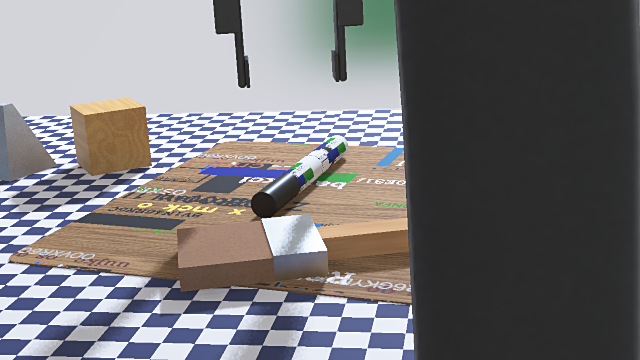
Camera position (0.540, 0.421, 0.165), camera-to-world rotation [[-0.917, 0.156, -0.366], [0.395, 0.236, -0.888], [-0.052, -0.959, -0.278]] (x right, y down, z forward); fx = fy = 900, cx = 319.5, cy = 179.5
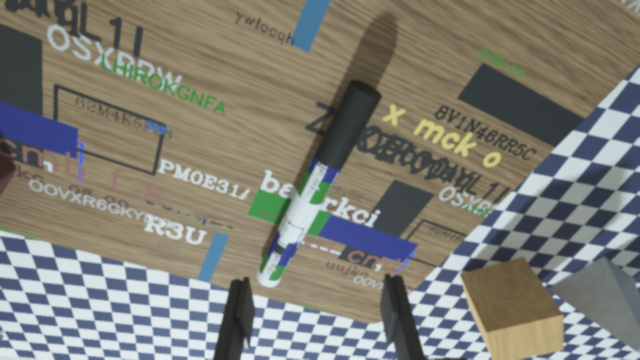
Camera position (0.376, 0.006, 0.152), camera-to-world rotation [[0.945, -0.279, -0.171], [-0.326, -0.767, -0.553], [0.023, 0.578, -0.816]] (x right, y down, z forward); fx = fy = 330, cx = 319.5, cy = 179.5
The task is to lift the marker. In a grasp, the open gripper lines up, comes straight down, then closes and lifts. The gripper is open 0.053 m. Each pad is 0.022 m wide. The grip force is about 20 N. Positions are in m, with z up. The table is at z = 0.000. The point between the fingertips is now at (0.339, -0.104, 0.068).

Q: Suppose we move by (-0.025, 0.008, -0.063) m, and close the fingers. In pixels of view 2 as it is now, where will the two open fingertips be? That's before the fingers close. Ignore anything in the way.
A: (221, 200) and (315, 198)

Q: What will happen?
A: A finger hits the marker on the way in.

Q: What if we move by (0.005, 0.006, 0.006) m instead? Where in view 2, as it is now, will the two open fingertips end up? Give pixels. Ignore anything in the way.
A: (255, 295) and (392, 291)
